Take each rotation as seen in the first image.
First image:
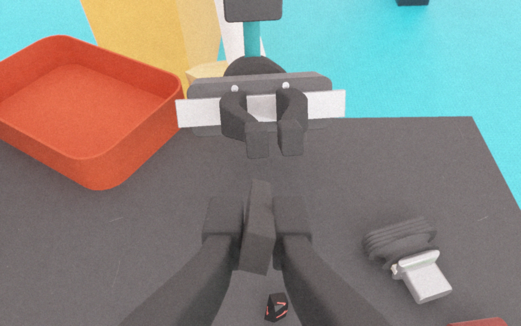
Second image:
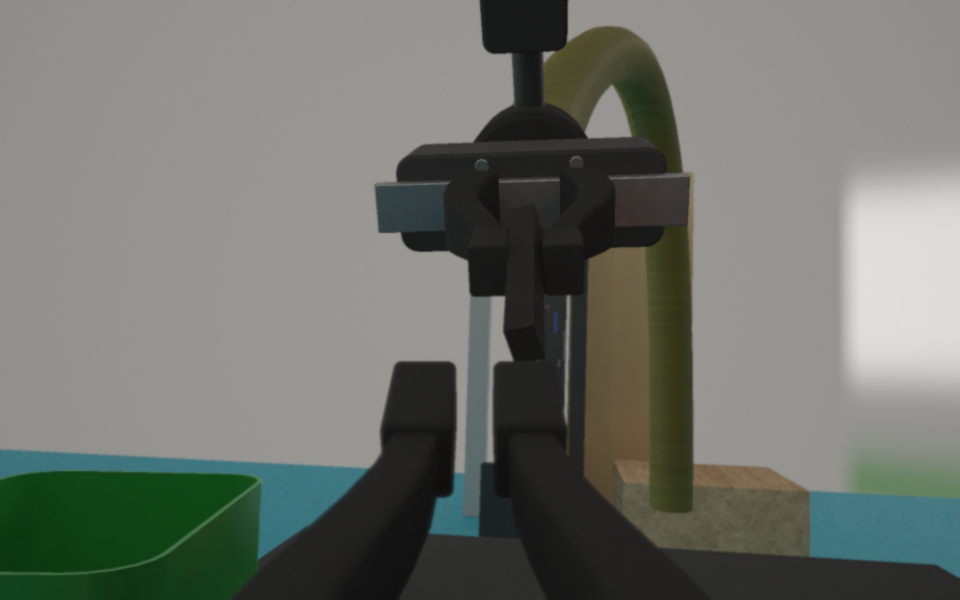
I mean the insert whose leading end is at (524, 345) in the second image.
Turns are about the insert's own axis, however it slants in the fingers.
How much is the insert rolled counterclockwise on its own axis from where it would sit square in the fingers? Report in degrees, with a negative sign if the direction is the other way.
-14
